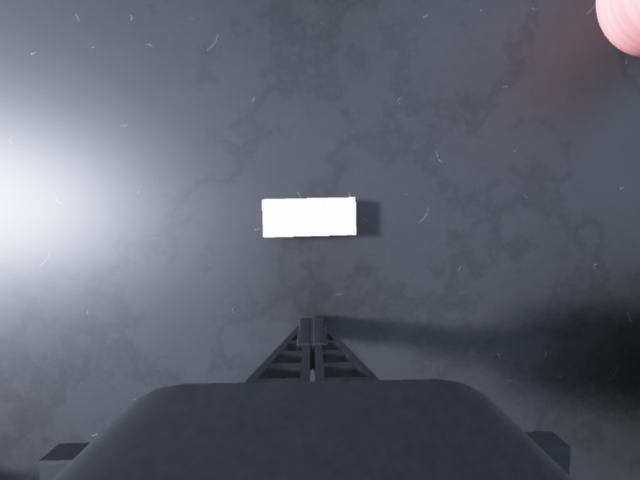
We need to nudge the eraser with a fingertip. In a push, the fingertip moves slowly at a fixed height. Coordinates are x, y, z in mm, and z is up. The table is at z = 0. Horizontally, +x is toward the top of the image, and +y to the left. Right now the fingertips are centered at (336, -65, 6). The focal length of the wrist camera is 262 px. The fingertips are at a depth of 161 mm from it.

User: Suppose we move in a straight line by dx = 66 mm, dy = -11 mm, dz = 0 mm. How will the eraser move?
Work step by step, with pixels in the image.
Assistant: The push goes from (312, 328) to (330, 219).
In the image, it goes mostly up.
The center of mass is at (309, 217).
The push's line passes right of the center of mass.
Pushing up, right of the center of mass, turns it counterclockwise.
Answer: It slides, and turns counterclockwise by about 25° (seen from above).

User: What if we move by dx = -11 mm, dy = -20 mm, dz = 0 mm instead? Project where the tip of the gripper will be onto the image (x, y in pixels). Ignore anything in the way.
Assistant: (344, 345)

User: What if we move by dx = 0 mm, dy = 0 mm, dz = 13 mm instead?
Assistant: (312, 337)

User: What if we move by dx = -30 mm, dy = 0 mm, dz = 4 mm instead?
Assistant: (312, 380)

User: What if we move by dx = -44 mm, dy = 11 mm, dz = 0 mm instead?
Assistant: (294, 398)
